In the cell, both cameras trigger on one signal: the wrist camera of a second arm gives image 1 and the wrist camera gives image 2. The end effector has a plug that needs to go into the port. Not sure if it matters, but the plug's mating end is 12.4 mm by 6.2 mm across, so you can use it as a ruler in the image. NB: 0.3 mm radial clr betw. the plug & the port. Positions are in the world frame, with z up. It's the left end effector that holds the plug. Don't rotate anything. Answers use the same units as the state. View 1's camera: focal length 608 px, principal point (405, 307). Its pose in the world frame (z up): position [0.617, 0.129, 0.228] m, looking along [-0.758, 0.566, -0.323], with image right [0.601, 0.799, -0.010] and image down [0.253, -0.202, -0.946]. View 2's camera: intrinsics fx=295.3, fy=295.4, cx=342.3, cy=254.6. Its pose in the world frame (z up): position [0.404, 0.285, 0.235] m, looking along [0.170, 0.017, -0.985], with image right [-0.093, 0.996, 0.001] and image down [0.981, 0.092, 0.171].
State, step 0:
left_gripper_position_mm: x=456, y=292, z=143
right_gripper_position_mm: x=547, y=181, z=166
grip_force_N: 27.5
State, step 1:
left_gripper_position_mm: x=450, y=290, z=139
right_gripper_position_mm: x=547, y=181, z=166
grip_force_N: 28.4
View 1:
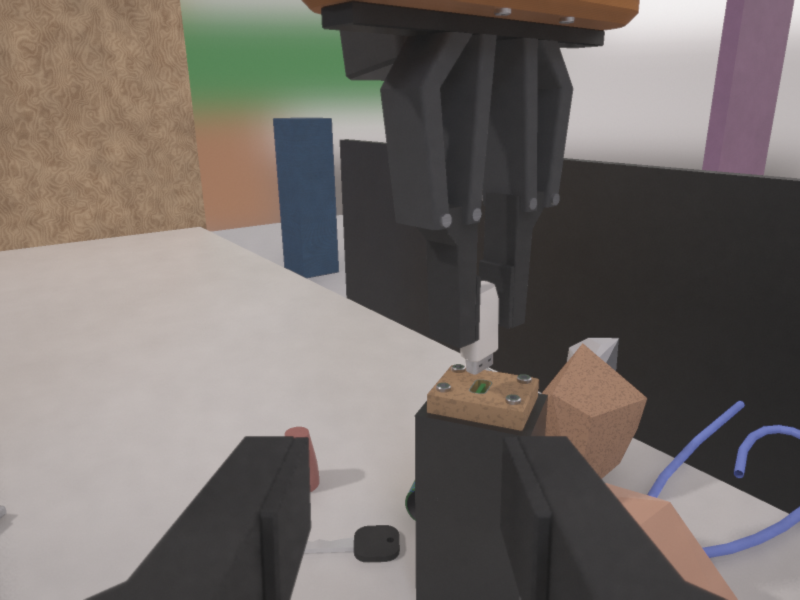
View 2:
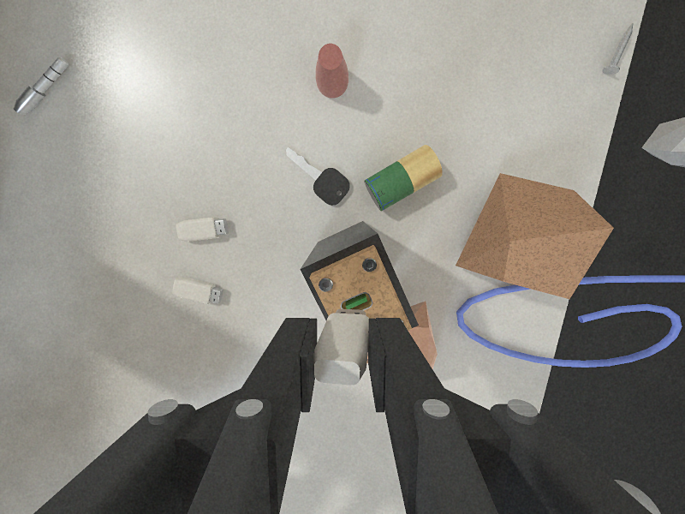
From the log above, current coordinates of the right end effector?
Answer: x=547, y=181, z=166
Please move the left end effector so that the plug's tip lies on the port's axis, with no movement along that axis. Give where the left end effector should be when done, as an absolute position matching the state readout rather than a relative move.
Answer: x=448, y=293, z=139
